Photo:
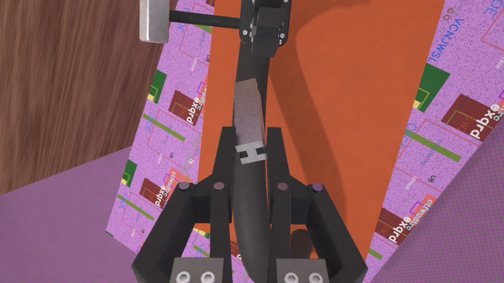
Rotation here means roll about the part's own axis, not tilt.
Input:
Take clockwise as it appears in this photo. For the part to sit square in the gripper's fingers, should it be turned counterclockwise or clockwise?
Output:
Clockwise
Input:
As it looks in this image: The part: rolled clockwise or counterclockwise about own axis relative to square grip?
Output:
Counterclockwise
